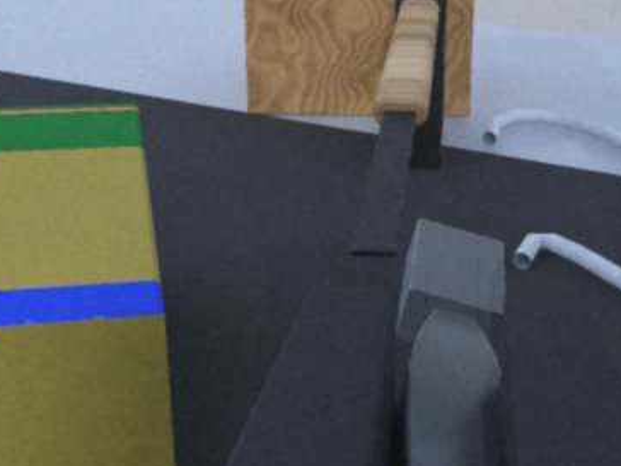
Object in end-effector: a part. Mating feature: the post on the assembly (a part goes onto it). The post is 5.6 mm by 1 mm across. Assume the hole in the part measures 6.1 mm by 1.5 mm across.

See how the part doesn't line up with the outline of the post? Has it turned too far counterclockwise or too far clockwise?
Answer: clockwise
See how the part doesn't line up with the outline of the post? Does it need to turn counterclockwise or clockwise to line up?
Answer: counterclockwise
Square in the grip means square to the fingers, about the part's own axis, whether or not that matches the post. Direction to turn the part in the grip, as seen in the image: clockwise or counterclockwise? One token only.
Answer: counterclockwise
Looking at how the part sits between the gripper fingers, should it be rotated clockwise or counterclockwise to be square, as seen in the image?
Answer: Counterclockwise
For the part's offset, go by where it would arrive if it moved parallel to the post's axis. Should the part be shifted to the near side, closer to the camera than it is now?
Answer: No
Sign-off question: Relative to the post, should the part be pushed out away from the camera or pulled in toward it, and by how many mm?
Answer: Out away from the camera, 1.5 mm
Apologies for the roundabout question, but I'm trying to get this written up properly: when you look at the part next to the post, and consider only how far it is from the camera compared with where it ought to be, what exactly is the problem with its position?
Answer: It's too close to the camera
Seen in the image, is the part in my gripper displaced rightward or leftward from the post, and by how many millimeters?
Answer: Rightward, 9.6 mm
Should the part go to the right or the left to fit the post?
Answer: It should go to the left.
